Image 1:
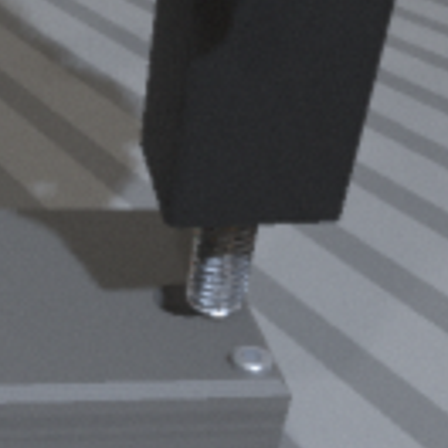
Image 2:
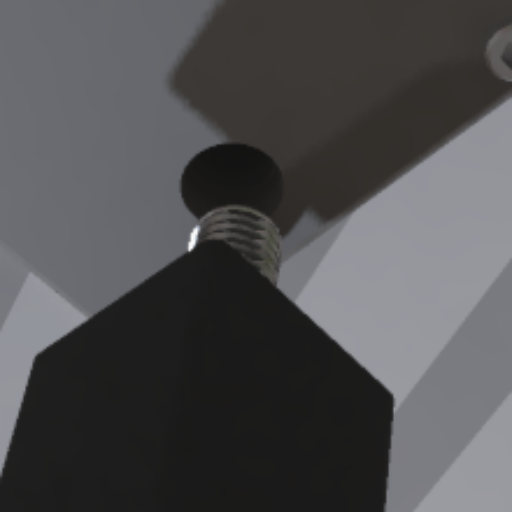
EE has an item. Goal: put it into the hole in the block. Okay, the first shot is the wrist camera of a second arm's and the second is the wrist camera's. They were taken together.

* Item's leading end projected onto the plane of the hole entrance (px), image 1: (212, 308)
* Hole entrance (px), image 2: (231, 187)

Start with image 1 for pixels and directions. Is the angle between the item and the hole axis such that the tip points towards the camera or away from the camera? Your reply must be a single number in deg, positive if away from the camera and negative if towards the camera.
6

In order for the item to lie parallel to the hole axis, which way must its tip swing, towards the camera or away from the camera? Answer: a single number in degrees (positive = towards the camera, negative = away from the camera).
6
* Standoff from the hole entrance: 2 mm
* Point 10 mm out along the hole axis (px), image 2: (230, 241)
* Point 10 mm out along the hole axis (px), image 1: (191, 247)
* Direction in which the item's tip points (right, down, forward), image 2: [0.17, -0.65, 0.74]

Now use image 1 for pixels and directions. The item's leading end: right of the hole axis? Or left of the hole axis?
Right
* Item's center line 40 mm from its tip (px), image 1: (255, 64)
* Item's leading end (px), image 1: (214, 298)
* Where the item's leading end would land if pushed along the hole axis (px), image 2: (237, 228)
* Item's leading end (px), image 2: (237, 239)

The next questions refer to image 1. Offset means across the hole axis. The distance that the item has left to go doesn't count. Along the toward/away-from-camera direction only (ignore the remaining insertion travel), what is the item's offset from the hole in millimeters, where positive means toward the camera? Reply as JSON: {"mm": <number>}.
{"mm": 2}

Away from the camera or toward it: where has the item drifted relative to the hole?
Toward it
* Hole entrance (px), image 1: (183, 299)
